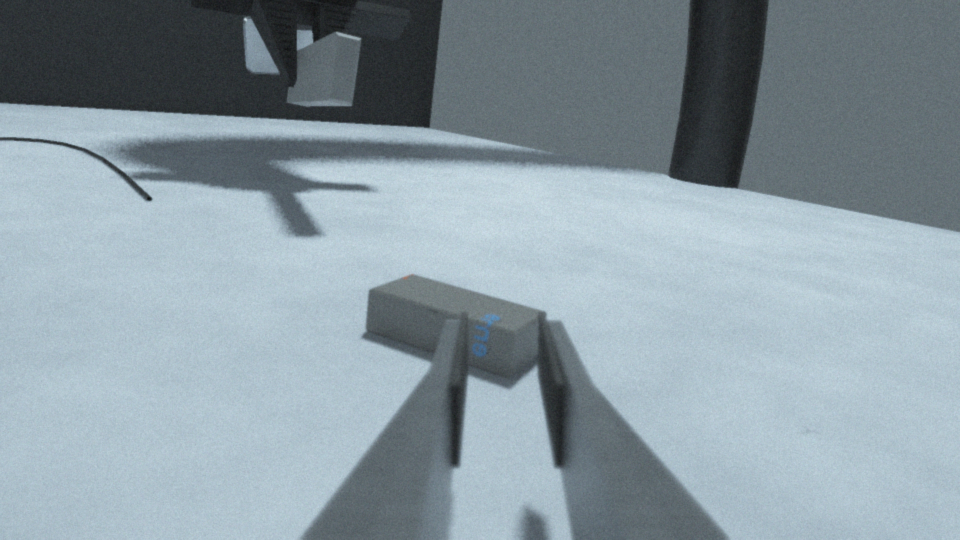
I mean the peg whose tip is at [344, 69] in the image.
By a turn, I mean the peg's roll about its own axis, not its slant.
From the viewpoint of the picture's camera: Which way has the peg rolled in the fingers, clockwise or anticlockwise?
Clockwise

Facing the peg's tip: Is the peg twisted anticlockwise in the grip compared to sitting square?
No

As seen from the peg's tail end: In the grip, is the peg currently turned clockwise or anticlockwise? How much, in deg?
Anticlockwise, 5°

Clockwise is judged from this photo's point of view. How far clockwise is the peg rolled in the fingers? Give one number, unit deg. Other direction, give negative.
5
